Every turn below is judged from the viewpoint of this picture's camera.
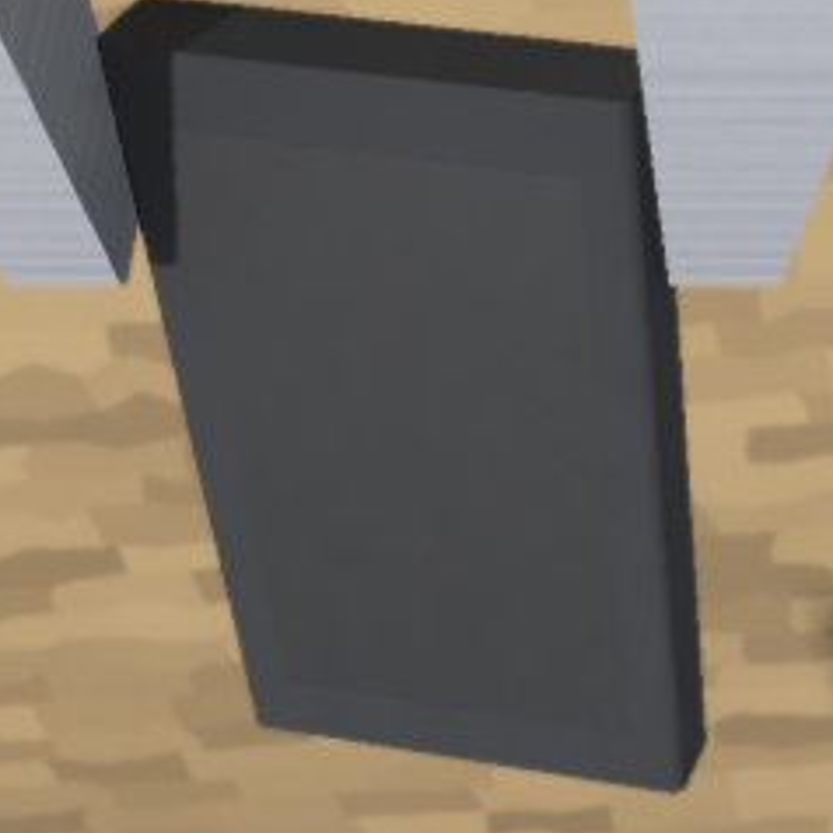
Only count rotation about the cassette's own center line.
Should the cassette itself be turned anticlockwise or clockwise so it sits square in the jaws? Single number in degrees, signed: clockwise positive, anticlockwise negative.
-14
